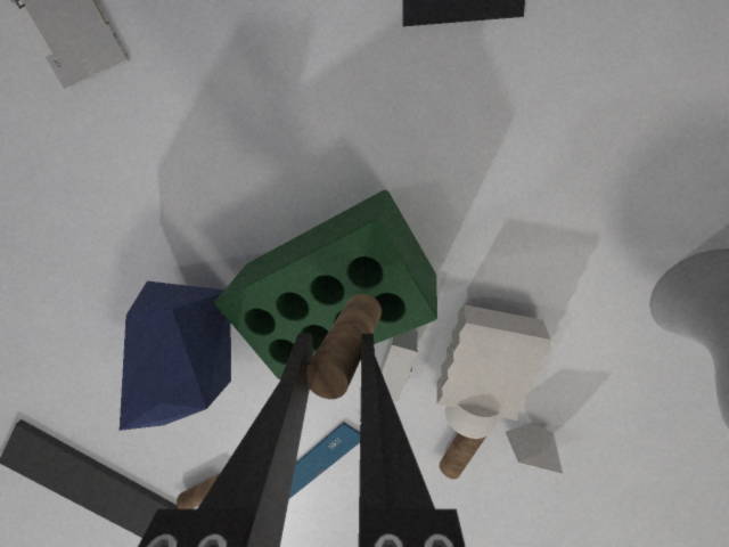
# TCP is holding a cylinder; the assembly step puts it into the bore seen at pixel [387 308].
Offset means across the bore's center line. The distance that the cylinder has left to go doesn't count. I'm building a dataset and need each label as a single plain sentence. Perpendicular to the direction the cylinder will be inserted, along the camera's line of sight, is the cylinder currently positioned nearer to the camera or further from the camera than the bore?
It is positioned nearer to the camera.
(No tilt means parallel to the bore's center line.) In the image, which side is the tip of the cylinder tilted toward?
Right
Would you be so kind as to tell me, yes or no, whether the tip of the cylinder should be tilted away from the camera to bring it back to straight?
No
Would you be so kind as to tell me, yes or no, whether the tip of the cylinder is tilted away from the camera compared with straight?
Yes
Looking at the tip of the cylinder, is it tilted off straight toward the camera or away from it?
Away
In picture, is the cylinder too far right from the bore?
No
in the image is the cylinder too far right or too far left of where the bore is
too far left
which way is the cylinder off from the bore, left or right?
left
